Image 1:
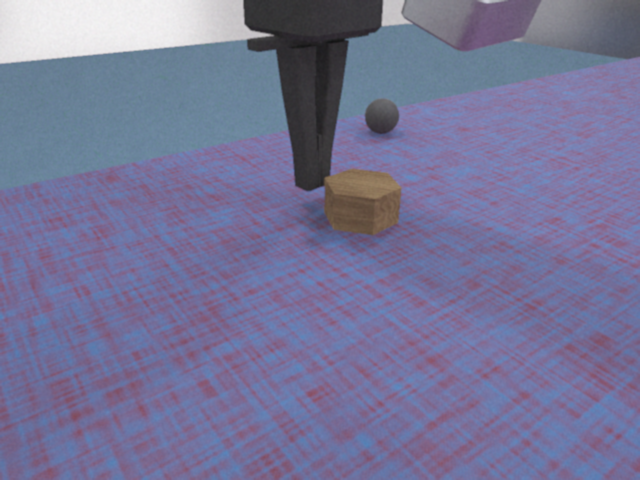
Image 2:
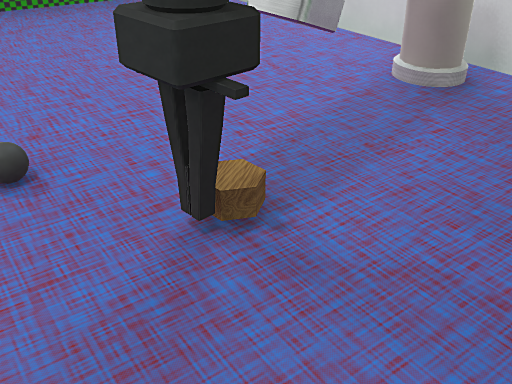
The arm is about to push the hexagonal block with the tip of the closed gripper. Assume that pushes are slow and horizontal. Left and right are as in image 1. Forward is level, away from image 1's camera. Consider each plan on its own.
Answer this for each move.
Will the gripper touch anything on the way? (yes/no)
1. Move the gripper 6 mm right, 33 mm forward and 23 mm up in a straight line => no
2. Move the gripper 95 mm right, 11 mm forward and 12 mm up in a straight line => yes
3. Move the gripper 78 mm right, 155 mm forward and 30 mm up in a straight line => no
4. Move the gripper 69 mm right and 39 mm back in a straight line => yes
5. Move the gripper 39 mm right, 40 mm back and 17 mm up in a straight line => yes
